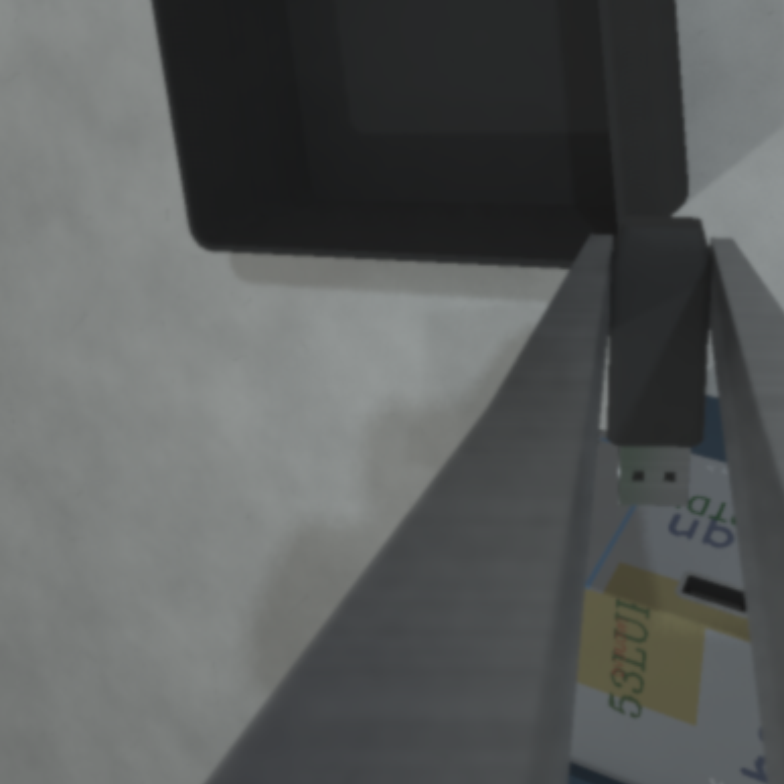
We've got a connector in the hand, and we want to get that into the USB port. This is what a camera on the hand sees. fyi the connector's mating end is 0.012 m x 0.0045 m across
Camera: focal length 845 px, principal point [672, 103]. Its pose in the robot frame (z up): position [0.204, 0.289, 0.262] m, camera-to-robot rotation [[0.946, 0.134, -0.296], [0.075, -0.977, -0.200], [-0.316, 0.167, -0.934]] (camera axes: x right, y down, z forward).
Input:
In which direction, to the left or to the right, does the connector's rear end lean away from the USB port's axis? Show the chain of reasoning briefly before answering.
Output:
Tip at [652, 498]
30 mm back along its center line: [658, 335]
If it were straight, that would be at [665, 337]
The difference has a component of 7.3 px to the left
At about 6.06 px/mm, that's 7.3 / 6.06 = 1.2 mm
Its rear end leans asin(1.2 / 30) = 2° that way, so its tip points to the right
Answer: left
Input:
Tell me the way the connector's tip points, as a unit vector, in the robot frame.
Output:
[0.04, -1.00, 0.00]
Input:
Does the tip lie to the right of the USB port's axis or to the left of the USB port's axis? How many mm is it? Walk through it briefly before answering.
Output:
Tip at [652, 498], USB port at [716, 593]
Gap along the axis ≈ 22.4 mm
Pushed straight in, it lands at [643, 609]
Its miss has a component of 71.2 px to the left
Scale that way ≈ 5.58 px/mm
Offset = 71.2 / 5.58 = 12.8 mm
Answer: left, 12.8 mm
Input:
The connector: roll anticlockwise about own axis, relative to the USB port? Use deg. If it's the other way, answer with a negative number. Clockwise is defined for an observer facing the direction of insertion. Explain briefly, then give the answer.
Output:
Across its tip, its midline runs from [617, 497] to [687, 498]
Matched to the USB port, that would run from [620, 490] to [686, 506]
So it's rolled about 20° anticlockwise
Answer: 20
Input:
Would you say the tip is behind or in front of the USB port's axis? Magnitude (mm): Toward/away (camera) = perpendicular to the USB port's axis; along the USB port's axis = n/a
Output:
in front, 5.9 mm
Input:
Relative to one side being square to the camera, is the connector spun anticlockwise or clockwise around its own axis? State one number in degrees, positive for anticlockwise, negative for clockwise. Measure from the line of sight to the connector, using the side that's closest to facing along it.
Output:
2
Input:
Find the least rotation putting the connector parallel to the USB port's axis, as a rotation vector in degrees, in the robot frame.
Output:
[0, 0, -2]
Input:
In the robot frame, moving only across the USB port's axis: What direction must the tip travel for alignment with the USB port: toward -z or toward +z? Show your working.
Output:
Move to the right ≈ 12.8 mm, along [0.97, 0.00, -0.24]
Move away from the viewer ≈ 5.9 mm, along [-0.24, 0.00, -0.97]
z: 12.8 × -0.24 + 5.9 × -0.97 = -8.8 mm
Answer: -z
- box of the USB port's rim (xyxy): [680, 574, 752, 614]
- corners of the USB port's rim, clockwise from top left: [688, 574], [752, 594], [746, 614], [680, 592]
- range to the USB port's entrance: 17.9 cm
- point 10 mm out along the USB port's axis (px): [721, 546]
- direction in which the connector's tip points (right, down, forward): [-0.04, 0.98, 0.18]
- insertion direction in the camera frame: [-0.08, 0.98, 0.20]
